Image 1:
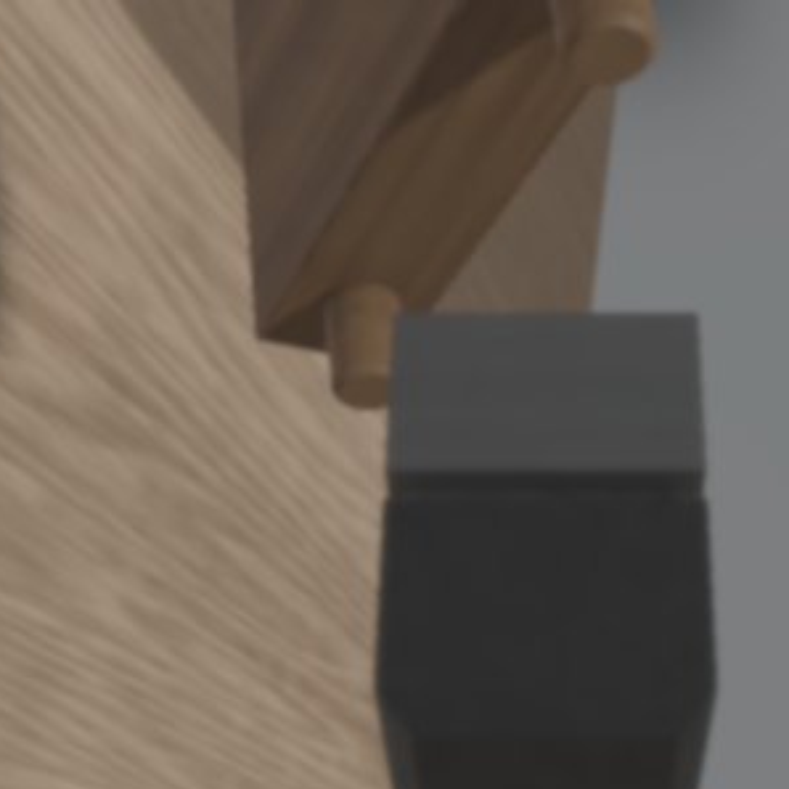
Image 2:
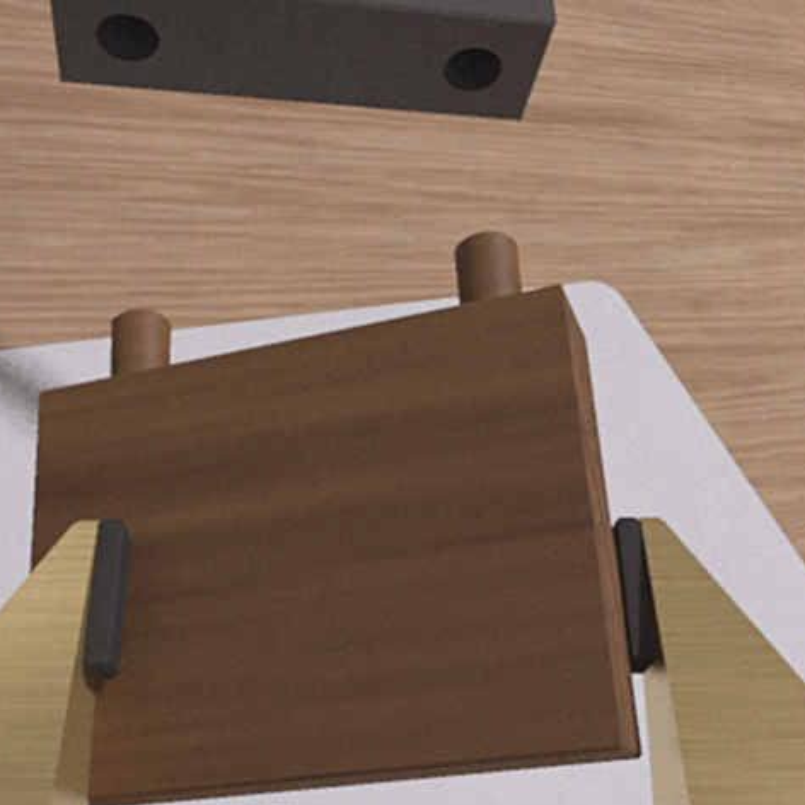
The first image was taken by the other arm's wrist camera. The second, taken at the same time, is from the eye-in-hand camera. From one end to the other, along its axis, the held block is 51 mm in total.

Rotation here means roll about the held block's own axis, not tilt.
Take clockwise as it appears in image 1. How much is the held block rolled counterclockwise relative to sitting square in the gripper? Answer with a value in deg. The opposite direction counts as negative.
-20
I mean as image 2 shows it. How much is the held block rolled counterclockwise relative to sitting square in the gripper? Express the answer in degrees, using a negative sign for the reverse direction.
20
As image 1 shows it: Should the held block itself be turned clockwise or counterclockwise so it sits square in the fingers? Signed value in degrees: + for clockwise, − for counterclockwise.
-20
